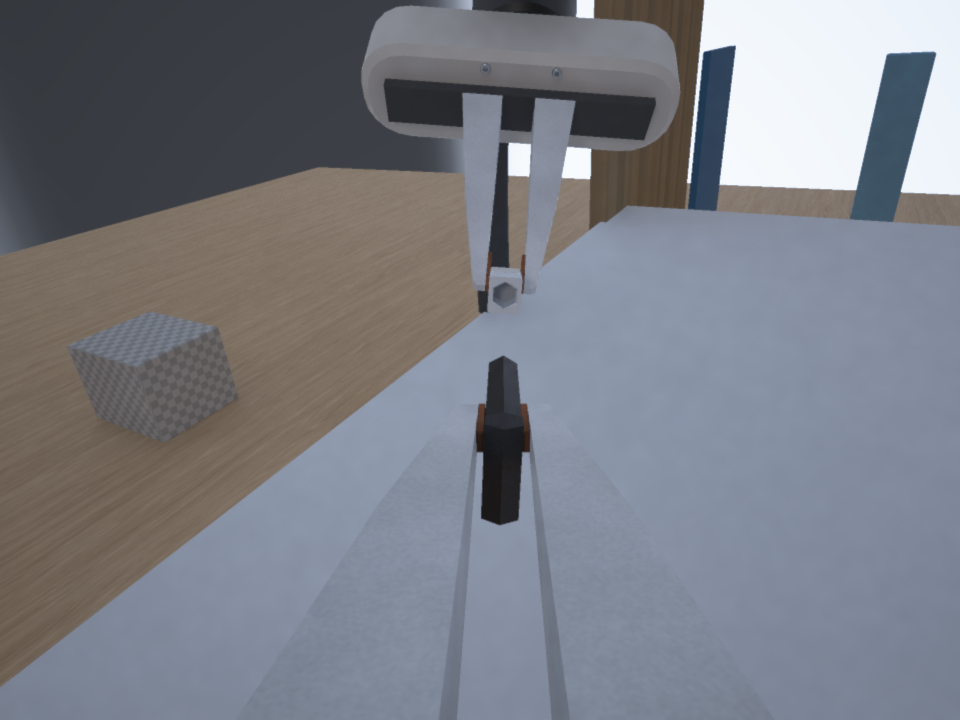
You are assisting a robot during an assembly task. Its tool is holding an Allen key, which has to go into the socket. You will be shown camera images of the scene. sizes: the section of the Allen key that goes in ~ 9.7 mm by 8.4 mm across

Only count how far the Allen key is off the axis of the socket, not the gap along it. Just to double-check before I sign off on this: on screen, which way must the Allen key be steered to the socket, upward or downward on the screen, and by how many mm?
Upward, 11.2 mm
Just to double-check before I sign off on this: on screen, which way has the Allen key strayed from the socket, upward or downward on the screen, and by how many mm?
Downward, 11.2 mm
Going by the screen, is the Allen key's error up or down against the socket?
The error is down on the screen.
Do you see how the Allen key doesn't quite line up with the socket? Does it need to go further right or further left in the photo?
It needs to go further right.
